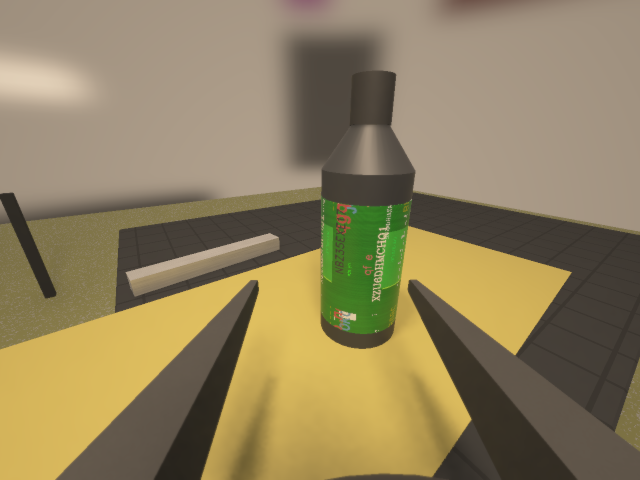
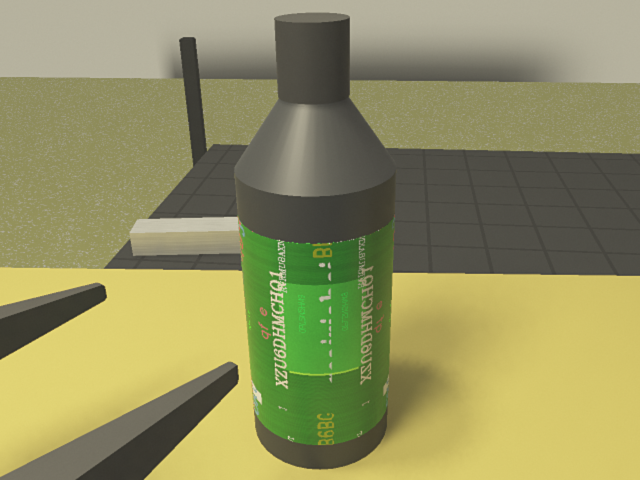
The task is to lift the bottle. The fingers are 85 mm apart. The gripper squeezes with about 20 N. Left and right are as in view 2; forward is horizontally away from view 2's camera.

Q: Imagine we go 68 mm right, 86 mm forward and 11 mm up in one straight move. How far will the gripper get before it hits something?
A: About 36 mm
